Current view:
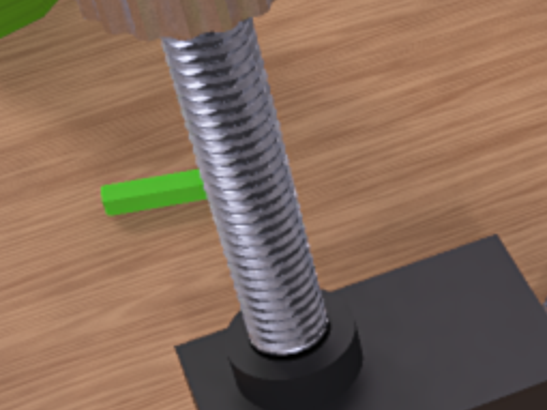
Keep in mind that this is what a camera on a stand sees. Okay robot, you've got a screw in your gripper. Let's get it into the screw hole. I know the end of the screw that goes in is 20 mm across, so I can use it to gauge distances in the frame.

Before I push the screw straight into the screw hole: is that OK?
Yes. It's lined up and straight, so push it straight in.
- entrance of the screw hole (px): x=289, y=331
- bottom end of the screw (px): x=288, y=327
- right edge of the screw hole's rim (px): x=330, y=321
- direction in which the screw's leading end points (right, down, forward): [0.06, 0.68, 0.73]
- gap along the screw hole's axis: 1.5 mm
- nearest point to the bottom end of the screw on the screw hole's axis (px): x=288, y=327
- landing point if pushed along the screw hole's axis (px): x=289, y=332
